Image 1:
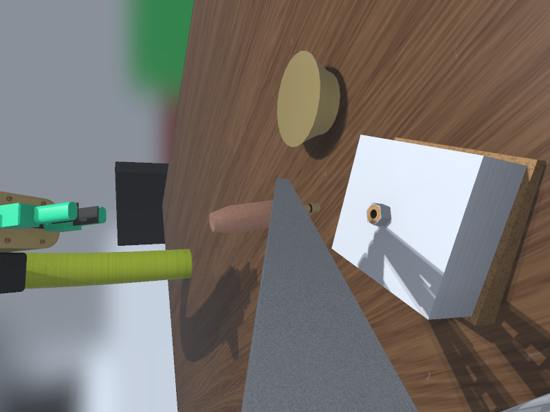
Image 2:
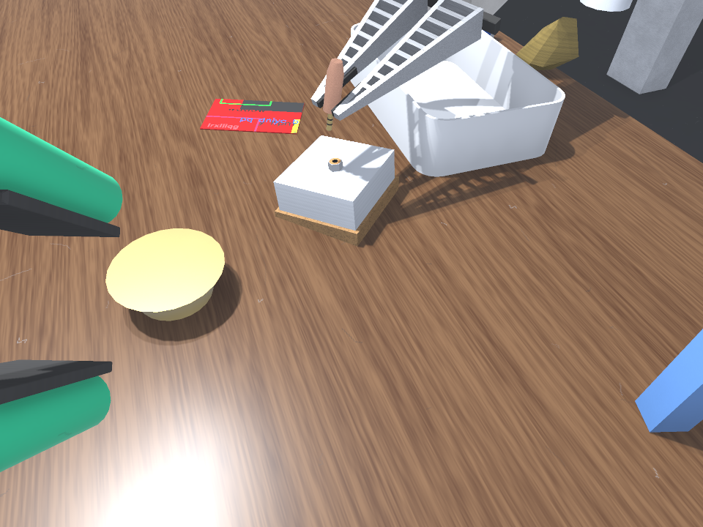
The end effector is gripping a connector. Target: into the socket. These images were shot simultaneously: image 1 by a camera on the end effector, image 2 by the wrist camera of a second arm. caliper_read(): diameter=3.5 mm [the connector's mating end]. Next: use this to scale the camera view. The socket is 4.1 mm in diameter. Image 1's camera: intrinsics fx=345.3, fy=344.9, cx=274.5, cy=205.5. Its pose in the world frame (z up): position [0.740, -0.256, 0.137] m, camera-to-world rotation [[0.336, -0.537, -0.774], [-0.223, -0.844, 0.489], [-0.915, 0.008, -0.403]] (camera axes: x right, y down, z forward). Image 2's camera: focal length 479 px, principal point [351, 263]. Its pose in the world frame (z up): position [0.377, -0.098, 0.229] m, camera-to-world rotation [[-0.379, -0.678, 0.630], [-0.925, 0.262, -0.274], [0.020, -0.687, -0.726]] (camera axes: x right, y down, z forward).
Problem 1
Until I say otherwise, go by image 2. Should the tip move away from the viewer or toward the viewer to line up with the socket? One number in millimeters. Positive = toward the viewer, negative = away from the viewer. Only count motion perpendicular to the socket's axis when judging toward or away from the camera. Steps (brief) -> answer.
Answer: Image 2: tip at [328, 130], socket at [335, 161]
Image 1: tip at [318, 206], socket at [373, 214]
Let g be the gap along the axis, d the offset away from image 2's camera, and s the offset to the right in image 2
s ≈ -1.8 mm
In image 2 it looks 19.9 mm out along the axis: 0.85 g + 0.53 d = 19.9
In image 1 it looks 21.7 mm out along the axis: 0.75 g - 0.63 d - 0.2 s = 21.7
Solving: g = 25.6 mm, d = -3.4 mm
Answer: -3.4

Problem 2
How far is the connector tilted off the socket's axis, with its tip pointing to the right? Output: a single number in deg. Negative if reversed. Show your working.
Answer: Tip at [328, 130]
30 mm back along its center line: [333, 85]
If it were straight, that would be at [323, 84]
The difference has a component of 10.0 px to the right
At about 1.67 px/mm, that's 10.0 / 1.67 = 6.0 mm
Its back end leans asin(6.0 / 30) = 12° that way, so its tip points to the left
Answer: -12

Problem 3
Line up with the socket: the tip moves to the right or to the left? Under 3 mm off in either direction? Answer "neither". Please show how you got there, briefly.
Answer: Tip at [328, 130], socket at [335, 161]
Gap along the axis ≈ 25.6 mm
Pushed straight in, it lands at [332, 164]
Its miss has a component of 2.7 px to the left
Scale that way ≈ 1.46 px/mm
Offset = 2.7 / 1.46 = 1.8 mm
Answer: neither

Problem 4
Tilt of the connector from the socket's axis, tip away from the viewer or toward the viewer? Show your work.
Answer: Tip at [328, 130]
30 mm back along its center line: [333, 85]
If it were straight, that would be at [323, 84]
The difference has a component of 1.2 px toward the viewer
At about 0.7 px/mm, that's 1.2 / 0.7 = 1.7 mm
Its back end leans asin(1.7 / 30) = 3° that way, so its tip points away from the viewer
Answer: Away
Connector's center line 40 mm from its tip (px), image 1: [225, 220]
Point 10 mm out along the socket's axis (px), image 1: [355, 212]
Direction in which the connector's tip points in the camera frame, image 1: [0.90, -0.12, 0.43]
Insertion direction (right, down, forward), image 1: [0.90, 0.09, 0.43]
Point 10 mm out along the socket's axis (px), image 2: [333, 148]
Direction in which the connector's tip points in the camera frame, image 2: [-0.14, 0.69, 0.71]
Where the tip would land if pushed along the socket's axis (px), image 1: [367, 211]
